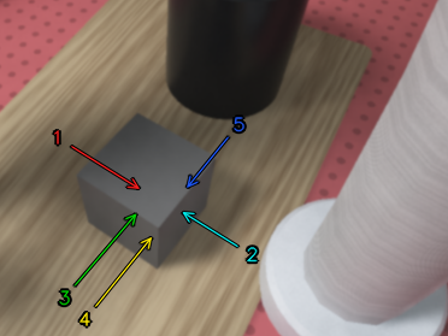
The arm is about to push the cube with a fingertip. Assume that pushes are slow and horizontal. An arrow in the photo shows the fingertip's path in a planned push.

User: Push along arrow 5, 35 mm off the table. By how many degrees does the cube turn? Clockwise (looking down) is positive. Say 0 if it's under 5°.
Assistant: 24
